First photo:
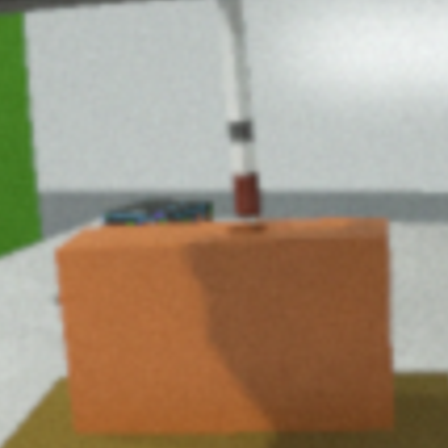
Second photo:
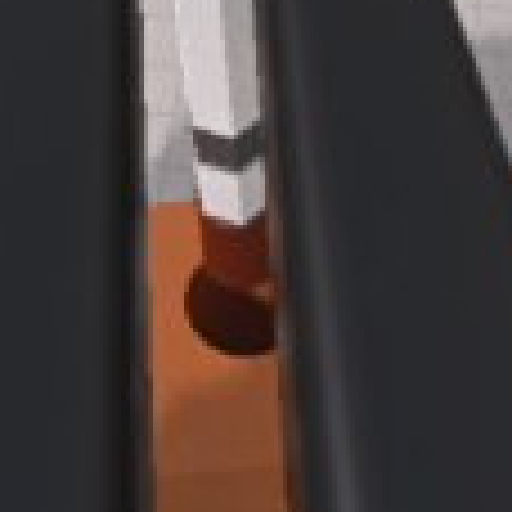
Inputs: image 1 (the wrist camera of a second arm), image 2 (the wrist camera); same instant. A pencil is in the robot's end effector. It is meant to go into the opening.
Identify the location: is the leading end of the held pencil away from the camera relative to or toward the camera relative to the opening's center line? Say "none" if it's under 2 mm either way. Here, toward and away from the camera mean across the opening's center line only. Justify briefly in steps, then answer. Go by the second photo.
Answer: The second photo: bottom at [242, 259], opening at [245, 300]
The first photo: bottom at [249, 217], opening at [248, 228]
Let g be the gap along the axis, d the offset away from the second photo's camera, and s the offset to the right in the second photo
s ≈ -0.2 mm
In the second photo it looks 4.2 mm out along the axis: 0.48 g + 0.88 d = 4.2
In the first photo it looks 3.4 mm out along the axis: 0.98 g + 0.18 d - 0.04 s = 3.4
Solving: g = 2.9 mm, d = 3.2 mm
Answer: away
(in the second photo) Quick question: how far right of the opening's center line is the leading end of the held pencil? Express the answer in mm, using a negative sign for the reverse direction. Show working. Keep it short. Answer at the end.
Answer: Bottom at [242, 259], opening at [245, 300]
Gap along the axis ≈ 2.8 mm
Pushed straight in, it lands at [242, 272]
Its miss has a component of 2.0 px left
Scale that way ≈ 9.46 px/mm
Offset = 2.0 / 9.46 = 0.2 mm
Answer: -0.2
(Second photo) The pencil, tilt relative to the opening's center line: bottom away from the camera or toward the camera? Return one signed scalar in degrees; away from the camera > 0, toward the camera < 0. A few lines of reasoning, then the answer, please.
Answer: If it were straight, the pencil would be seen about 30° from end-on
It's seen about 30° from end-on
Its tail end leans 30 - 30 = 0°
Answer: 0
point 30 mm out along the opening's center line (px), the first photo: [242, 127]
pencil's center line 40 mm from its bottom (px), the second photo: [219, 34]
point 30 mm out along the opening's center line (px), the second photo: [241, 142]
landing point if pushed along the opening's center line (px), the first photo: [250, 226]
